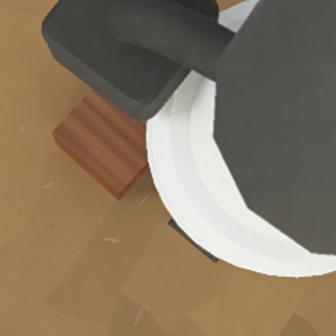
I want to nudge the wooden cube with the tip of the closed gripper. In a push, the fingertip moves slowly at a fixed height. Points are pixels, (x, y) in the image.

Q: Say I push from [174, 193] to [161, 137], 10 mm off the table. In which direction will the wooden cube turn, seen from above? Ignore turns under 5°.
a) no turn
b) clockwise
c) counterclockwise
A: c
